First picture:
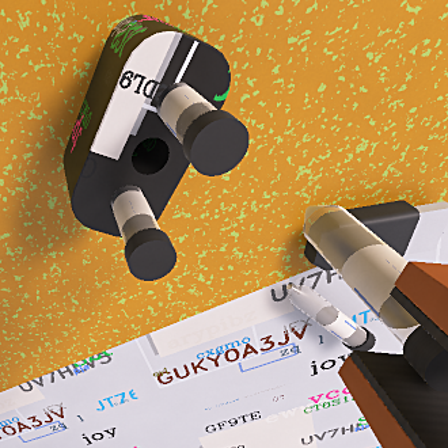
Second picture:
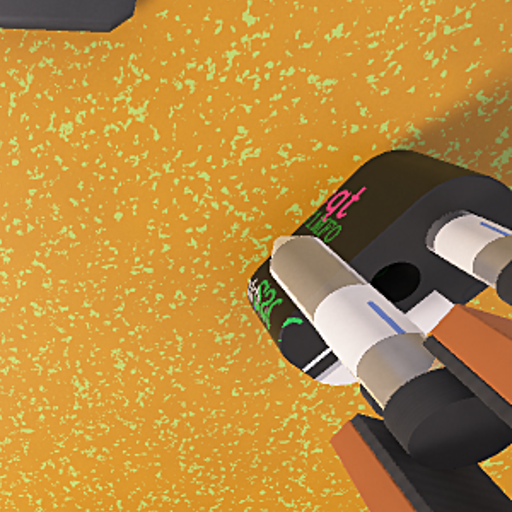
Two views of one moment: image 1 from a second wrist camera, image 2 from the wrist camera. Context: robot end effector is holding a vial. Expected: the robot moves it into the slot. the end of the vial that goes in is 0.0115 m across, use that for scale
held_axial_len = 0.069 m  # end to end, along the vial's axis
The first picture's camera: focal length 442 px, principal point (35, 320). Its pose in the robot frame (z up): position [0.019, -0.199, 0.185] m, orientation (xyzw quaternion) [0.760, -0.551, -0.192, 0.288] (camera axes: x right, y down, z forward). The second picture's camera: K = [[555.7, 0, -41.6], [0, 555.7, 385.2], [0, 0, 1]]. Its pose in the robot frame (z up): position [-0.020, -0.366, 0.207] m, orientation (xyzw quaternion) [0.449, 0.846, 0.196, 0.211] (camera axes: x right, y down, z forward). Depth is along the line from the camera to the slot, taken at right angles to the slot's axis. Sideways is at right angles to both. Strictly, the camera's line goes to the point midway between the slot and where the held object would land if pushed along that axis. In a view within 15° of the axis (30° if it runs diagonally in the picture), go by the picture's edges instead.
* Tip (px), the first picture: (310, 209)
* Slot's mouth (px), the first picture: (150, 156)
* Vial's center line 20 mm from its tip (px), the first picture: (341, 239)
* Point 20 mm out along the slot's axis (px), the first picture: (165, 181)
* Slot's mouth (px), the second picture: (394, 283)
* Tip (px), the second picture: (280, 242)
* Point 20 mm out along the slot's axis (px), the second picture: (432, 312)
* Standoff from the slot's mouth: 24.5 mm
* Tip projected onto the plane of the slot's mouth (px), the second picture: (253, 215)
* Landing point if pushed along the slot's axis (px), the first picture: (274, 177)

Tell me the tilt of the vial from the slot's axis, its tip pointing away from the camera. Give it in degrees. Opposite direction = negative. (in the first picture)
7

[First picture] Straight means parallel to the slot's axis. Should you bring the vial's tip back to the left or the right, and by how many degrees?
The left, 2°

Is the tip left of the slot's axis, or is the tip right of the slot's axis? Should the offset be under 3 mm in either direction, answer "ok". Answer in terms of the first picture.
Right

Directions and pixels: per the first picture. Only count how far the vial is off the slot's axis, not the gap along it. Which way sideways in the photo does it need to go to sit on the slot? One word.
left

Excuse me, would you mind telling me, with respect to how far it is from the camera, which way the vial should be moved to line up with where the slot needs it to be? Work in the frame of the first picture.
Nearer the camera

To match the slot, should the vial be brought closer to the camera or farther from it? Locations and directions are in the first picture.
Closer

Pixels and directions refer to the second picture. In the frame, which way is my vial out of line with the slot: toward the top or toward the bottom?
top

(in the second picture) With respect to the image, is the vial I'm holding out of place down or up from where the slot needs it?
up

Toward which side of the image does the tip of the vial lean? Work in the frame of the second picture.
Left

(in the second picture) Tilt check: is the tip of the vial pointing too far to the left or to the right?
left

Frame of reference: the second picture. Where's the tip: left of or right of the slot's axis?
Left

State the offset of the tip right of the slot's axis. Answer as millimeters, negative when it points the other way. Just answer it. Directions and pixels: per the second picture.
-41.7
